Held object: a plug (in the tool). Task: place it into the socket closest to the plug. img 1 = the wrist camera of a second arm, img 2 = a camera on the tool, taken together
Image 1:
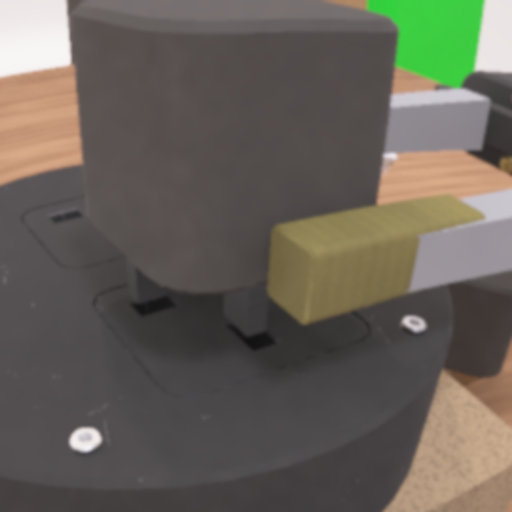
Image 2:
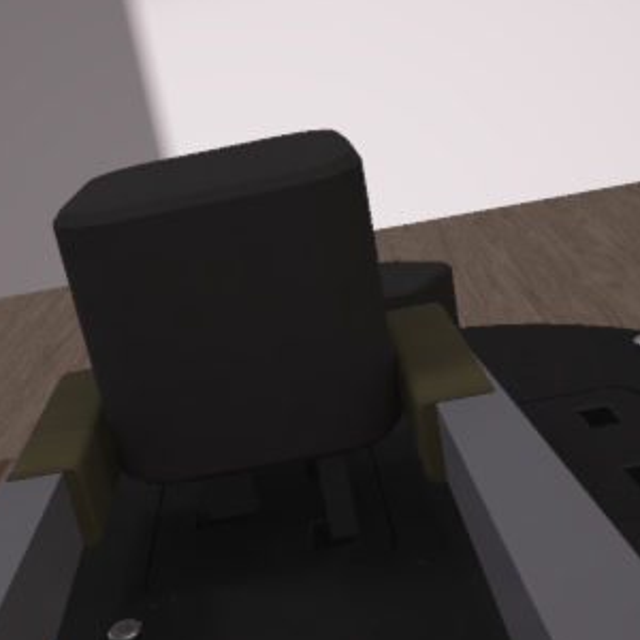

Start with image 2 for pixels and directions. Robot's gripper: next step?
Shift the plug 2.3 mm left. Then slide it straight in.
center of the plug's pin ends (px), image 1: [223, 305]
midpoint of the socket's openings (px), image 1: [229, 312]
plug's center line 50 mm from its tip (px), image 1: [229, 36]
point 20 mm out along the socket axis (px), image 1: [233, 214]
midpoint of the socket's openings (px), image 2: [267, 507]
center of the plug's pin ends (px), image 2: [280, 503]
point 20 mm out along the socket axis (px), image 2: [242, 397]
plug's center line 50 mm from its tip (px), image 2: [215, 205]
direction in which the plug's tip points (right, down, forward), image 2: [0.20, 0.92, 0.33]
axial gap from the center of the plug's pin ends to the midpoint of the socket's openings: 0.3 mm
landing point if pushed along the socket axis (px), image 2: [281, 505]
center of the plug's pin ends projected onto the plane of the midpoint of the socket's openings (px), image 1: [223, 306]
